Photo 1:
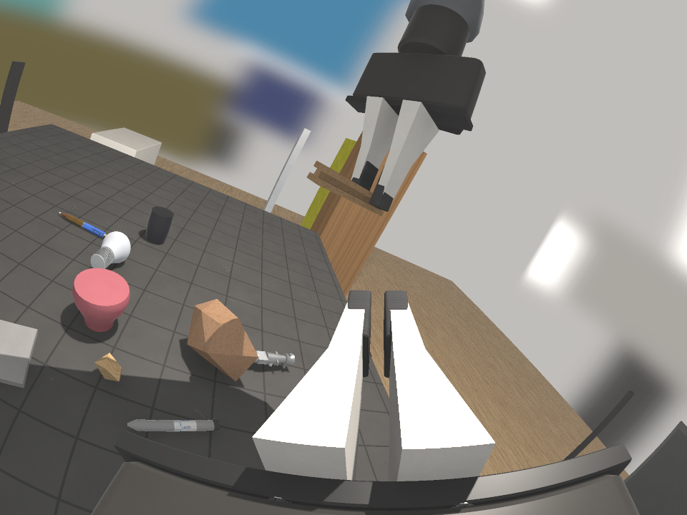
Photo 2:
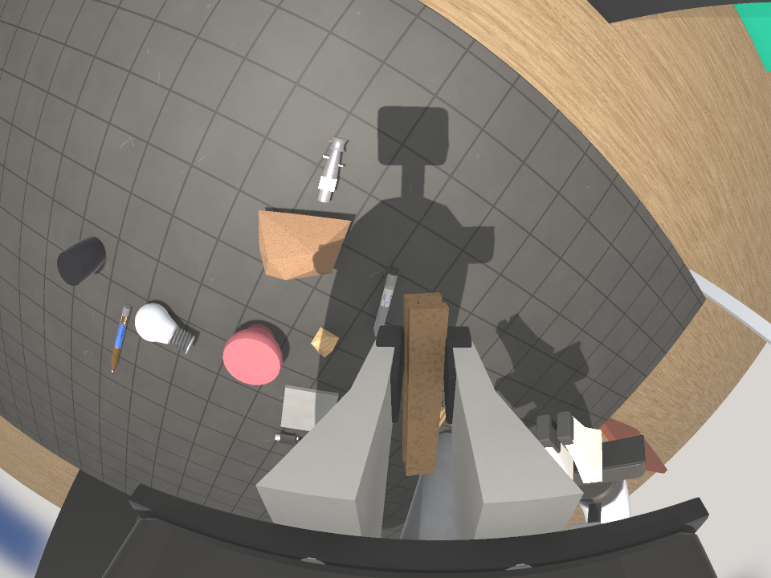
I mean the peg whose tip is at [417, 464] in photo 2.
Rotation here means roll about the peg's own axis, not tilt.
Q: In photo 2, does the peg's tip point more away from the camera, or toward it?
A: away
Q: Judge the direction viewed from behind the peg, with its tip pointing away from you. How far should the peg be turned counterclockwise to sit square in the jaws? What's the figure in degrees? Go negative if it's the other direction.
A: -12
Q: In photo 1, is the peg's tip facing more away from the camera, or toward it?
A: toward
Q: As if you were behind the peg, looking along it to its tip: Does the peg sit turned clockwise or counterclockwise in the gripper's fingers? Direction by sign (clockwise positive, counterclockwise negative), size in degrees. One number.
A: -12
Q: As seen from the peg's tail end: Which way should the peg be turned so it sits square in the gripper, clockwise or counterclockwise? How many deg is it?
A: 12° clockwise
